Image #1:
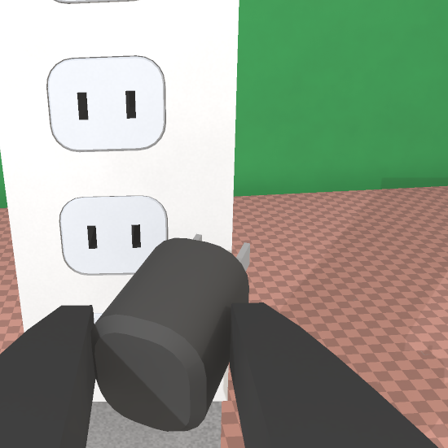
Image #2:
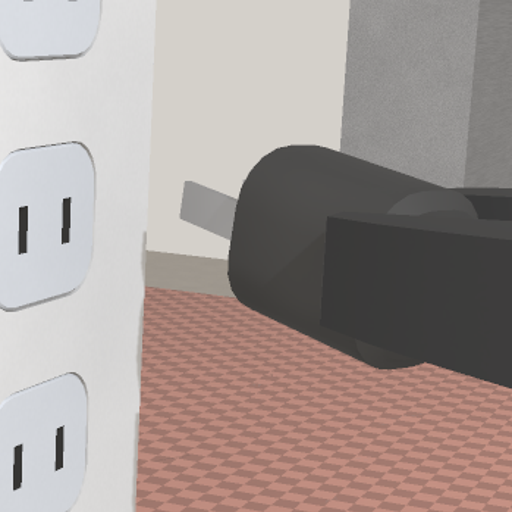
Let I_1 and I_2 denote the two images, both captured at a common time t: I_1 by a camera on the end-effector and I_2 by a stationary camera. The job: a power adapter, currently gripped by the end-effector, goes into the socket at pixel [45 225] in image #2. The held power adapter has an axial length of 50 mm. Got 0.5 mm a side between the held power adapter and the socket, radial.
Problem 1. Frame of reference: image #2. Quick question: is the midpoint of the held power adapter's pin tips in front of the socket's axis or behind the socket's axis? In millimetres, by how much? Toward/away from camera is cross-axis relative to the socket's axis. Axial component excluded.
28.6 mm behind

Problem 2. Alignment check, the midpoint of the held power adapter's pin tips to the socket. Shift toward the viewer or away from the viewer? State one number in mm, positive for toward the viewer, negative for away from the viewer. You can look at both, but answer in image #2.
28.6

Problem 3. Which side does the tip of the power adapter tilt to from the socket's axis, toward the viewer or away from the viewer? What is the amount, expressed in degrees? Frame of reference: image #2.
23° away

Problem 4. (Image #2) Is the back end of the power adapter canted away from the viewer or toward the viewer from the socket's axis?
toward
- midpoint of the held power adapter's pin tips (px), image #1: (223, 248)
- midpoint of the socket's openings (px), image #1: (114, 236)
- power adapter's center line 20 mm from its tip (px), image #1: (196, 292)
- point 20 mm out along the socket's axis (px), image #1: (108, 269)
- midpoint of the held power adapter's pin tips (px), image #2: (213, 198)
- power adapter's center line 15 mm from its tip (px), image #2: (272, 221)
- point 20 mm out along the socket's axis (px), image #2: (157, 239)
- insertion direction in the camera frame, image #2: [-0.88, -0.15, 0.46]
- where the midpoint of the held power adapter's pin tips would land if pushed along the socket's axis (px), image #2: (136, 189)
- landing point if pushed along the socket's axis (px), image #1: (216, 225)

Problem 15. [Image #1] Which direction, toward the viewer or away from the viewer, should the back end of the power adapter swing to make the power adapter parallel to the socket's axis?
toward

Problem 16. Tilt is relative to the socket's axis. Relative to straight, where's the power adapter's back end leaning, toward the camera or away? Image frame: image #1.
It's leaning away from the camera.
